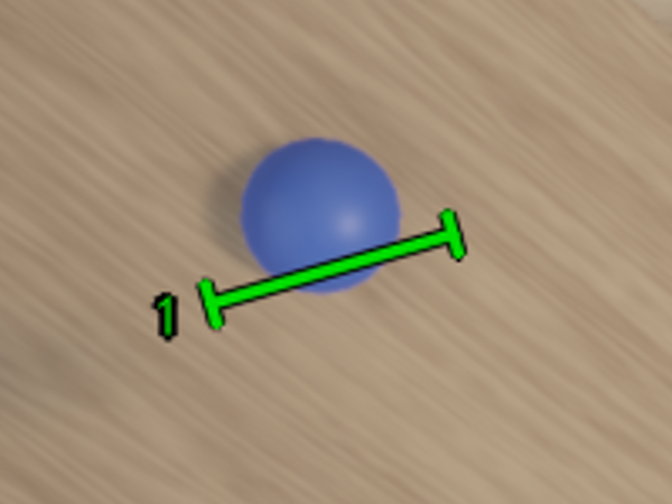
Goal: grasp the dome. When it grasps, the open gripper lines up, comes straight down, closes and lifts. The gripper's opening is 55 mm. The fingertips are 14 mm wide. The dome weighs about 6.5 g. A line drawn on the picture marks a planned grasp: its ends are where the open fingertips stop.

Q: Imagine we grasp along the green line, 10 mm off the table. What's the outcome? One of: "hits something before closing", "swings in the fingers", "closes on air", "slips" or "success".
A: slips
